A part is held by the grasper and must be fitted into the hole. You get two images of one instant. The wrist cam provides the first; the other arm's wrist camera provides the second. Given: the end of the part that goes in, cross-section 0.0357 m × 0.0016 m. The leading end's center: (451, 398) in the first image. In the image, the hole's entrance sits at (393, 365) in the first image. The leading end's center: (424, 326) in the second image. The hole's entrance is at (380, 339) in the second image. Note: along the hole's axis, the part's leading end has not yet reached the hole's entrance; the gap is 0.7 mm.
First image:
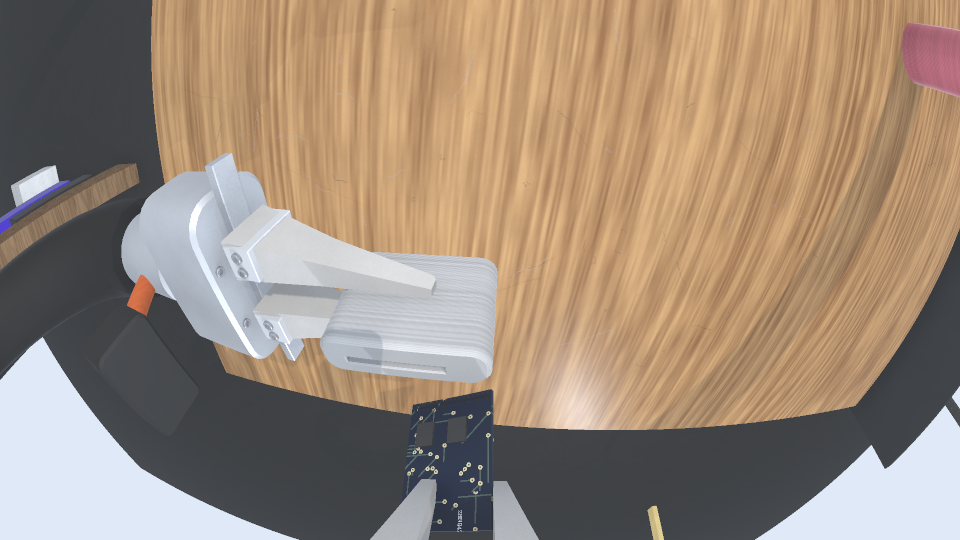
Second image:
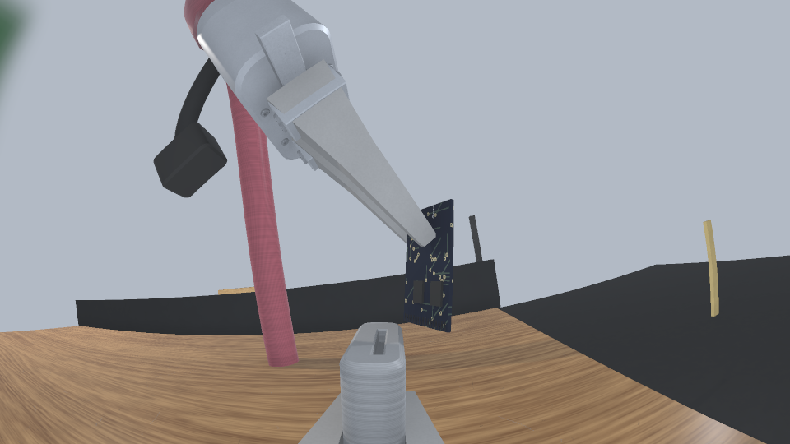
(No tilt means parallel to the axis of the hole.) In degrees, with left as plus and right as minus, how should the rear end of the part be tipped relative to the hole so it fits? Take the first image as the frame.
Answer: +3.5°
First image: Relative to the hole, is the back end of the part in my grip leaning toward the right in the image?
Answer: Yes
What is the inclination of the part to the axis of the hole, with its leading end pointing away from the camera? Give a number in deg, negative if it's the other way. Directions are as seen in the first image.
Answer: -1.8
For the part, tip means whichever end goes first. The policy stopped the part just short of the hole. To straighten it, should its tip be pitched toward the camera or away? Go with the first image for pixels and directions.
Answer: Its tip should be pitched away from the camera.
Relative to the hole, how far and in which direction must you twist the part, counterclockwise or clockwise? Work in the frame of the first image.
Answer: Twist it 26.8° clockwise.
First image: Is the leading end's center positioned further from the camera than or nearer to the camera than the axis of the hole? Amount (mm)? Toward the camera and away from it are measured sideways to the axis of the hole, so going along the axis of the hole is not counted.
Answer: 14 mm further
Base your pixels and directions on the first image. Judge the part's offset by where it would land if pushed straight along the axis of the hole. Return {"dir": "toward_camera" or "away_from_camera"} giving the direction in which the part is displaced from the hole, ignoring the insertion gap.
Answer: {"dir": "away_from_camera"}
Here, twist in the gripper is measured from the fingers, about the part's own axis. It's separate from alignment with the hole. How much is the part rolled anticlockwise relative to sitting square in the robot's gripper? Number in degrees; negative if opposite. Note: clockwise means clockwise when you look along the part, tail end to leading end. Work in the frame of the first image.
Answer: +25.3
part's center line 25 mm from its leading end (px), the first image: (447, 457)
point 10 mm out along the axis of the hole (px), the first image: (387, 388)
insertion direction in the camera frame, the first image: [0.07, -0.63, 0.77]
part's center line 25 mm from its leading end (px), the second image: (426, 269)
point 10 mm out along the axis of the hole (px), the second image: (380, 313)
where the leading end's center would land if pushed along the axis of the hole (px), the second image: (424, 327)
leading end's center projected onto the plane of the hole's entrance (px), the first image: (451, 396)
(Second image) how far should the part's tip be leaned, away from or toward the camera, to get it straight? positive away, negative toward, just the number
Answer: +3.2°
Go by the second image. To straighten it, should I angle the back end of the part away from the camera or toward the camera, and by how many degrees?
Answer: Toward the camera, 3.2 degrees
